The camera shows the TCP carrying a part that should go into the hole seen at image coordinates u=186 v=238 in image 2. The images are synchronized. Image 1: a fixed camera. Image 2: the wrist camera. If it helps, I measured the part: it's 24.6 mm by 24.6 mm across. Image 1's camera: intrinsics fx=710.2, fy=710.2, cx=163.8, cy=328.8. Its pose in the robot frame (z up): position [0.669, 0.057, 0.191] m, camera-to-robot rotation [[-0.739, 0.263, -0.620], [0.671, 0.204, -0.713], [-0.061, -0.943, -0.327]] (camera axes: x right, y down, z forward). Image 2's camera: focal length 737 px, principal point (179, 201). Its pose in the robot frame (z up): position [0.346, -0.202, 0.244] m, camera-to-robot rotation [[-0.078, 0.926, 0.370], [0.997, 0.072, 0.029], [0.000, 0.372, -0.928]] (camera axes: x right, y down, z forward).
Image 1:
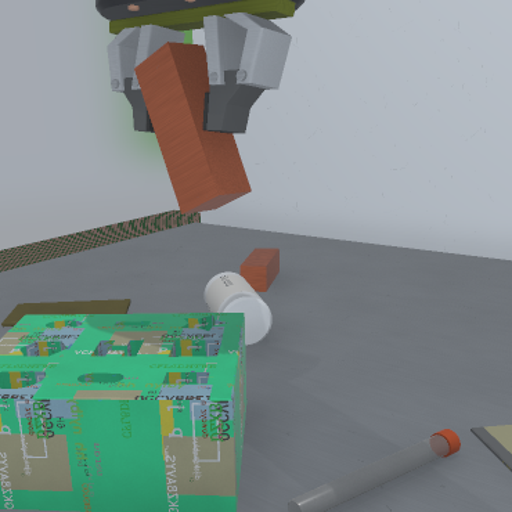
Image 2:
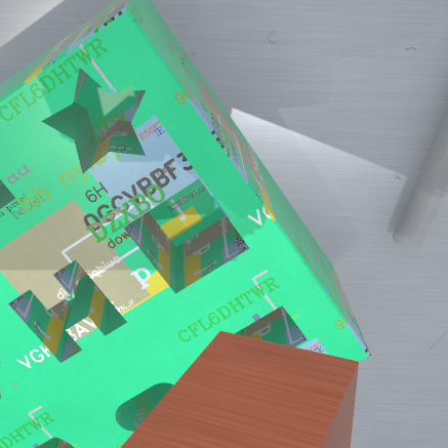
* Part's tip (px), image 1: (216, 202)
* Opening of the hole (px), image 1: (195, 347)
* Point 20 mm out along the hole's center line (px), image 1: (193, 311)
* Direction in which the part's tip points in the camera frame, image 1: [0.31, 0.95, -0.02]
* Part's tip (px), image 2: (282, 407)
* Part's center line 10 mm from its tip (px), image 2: (265, 438)
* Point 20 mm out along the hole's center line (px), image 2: (187, 271)
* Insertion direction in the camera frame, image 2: [0.00, -0.37, 0.93]
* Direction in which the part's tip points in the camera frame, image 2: [0.41, -0.27, 0.87]
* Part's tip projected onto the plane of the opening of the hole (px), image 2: (246, 231)
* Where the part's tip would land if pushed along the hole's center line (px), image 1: (222, 353)
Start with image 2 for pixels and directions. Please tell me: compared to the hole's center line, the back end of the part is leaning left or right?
Left
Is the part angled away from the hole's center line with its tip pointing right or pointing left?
Right
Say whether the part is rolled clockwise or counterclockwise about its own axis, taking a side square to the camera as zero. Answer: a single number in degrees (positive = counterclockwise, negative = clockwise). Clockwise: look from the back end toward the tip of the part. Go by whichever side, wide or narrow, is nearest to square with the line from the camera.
21
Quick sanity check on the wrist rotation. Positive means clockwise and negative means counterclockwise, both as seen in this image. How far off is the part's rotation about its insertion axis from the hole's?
35°
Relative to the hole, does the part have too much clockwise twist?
Yes.
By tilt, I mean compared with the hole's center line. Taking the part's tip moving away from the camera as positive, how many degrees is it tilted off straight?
7°
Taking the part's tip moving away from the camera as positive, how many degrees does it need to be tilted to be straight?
-7°
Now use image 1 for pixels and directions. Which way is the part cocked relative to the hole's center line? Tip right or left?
Right
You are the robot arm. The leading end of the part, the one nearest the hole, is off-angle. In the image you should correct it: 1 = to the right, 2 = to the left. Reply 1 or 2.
2
